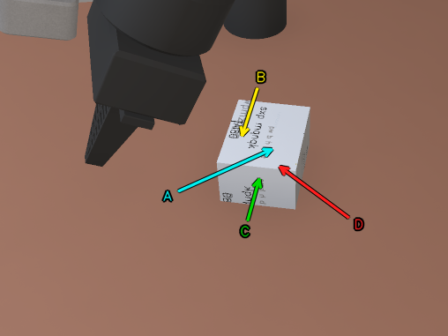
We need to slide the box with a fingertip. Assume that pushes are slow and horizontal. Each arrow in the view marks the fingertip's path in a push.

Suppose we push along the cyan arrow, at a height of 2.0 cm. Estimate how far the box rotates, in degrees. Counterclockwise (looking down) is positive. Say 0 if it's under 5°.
25
